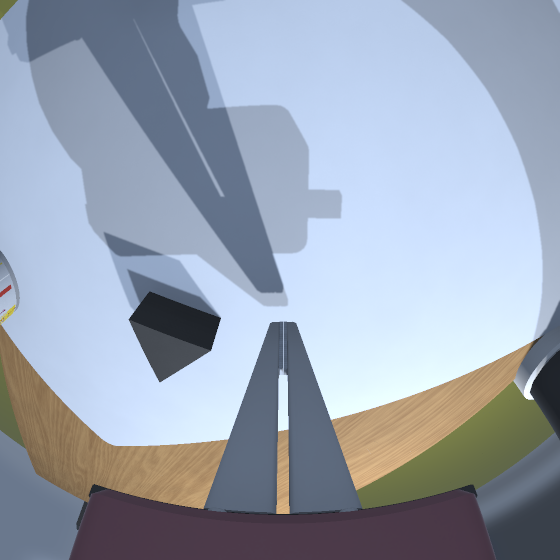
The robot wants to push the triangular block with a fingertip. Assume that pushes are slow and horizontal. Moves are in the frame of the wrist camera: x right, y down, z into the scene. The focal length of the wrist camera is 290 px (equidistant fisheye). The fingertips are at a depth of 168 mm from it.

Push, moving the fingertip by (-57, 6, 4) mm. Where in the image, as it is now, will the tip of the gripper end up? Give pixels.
(190, 331)

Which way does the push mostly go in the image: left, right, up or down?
left

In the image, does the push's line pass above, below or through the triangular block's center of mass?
Through it

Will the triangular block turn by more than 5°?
No.
